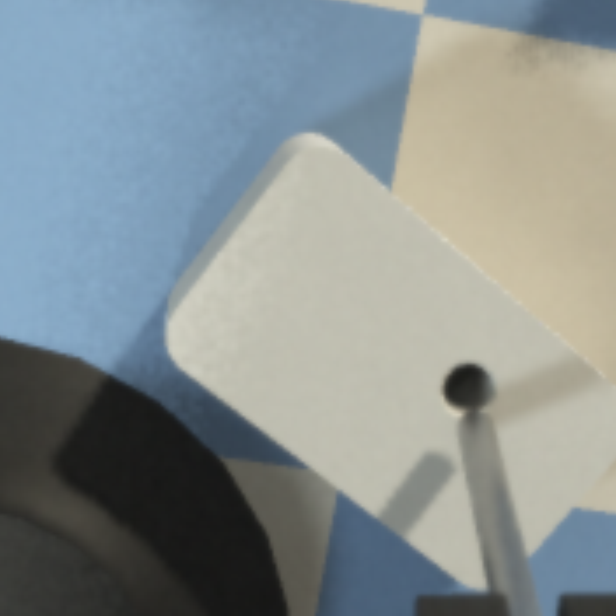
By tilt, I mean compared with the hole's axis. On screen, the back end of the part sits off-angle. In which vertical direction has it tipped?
Down
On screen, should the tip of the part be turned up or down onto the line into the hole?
down
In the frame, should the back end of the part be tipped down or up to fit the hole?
up
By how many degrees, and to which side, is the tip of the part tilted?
4° to the right
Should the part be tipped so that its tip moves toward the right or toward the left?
Its tip should move toward the left.
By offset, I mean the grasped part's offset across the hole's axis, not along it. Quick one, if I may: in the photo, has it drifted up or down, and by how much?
Down, 3.4 mm
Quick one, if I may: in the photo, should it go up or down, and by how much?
Up, 3.4 mm
